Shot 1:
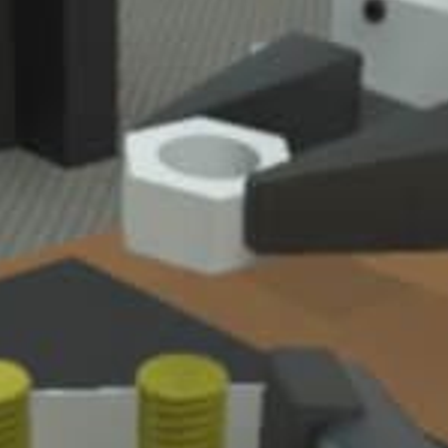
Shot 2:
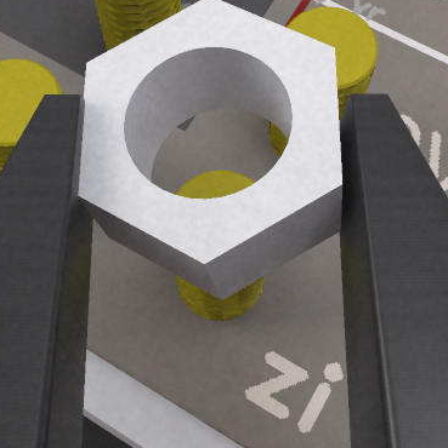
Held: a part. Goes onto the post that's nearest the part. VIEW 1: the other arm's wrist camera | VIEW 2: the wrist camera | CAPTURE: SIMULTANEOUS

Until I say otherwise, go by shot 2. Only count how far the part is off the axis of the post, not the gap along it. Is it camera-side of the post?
Yes.
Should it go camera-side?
No.
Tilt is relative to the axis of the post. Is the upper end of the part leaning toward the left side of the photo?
Yes
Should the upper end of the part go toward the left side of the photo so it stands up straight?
No
